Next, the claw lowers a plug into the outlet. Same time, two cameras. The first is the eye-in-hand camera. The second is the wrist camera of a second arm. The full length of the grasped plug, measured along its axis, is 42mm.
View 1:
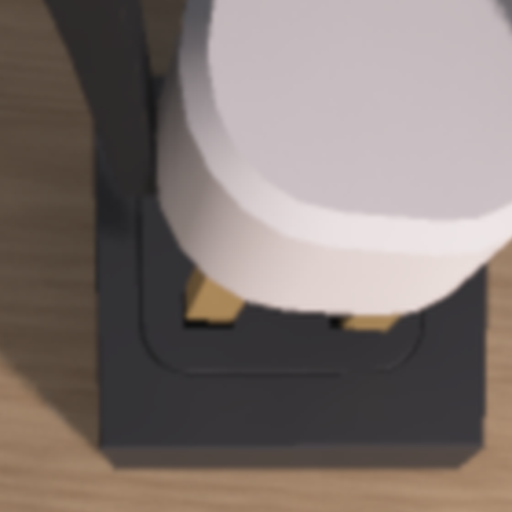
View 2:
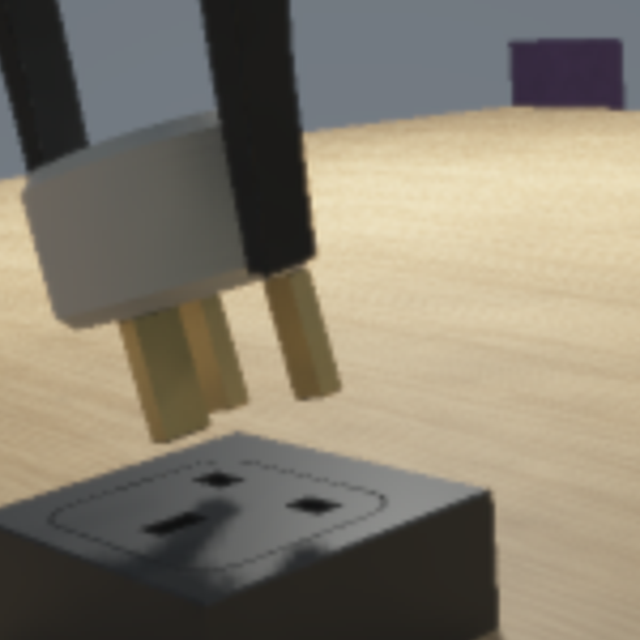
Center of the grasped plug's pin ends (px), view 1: (286, 239)
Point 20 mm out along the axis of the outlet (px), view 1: (285, 190)
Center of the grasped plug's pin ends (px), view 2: (223, 421)
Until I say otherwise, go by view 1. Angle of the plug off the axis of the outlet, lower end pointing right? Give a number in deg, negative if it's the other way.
-12
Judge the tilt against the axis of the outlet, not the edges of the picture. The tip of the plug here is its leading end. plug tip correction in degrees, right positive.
12
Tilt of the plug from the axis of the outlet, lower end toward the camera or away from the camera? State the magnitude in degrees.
4 deg toward
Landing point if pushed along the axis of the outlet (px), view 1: (283, 268)
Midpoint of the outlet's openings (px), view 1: (281, 243)
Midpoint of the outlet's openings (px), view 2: (214, 509)
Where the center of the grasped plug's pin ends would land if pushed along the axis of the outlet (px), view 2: (232, 502)
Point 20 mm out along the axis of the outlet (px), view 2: (200, 376)
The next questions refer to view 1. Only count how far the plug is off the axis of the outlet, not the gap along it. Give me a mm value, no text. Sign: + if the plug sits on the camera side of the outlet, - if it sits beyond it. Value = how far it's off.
3.5
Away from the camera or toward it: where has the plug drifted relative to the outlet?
Toward it
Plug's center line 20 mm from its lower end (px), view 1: (328, 173)
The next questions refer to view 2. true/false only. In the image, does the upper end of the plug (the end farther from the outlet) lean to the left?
true
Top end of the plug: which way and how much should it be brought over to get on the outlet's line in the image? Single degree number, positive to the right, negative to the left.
10°
